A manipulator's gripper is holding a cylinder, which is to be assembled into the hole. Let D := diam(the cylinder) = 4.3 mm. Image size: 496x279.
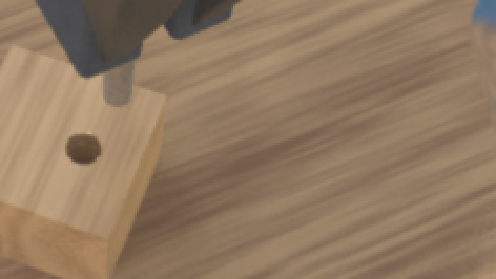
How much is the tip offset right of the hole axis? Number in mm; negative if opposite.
+5

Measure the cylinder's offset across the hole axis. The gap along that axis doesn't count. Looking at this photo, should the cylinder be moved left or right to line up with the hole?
It should be moved left.

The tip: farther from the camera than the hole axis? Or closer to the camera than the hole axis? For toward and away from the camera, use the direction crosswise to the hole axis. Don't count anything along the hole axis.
farther

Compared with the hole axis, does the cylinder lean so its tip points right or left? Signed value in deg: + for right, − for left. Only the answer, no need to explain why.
0

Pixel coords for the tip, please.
[117, 94]

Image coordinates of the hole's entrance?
[83, 148]

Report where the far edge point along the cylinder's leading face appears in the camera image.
[117, 82]

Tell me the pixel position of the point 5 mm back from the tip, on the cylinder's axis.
[118, 76]

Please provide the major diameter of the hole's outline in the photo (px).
36

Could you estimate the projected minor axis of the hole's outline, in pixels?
31

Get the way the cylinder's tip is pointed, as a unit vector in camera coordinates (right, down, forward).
[0.05, 0.60, 0.80]

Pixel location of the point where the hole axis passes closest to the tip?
[84, 121]

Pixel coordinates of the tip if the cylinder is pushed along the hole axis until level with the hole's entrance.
[115, 121]

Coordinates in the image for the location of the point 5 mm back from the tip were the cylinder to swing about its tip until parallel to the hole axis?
[118, 76]
